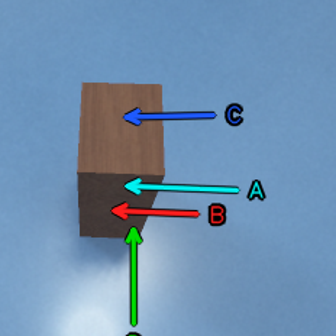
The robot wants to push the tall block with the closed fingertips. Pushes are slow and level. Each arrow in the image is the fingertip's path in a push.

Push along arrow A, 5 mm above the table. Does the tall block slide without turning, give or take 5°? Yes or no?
No
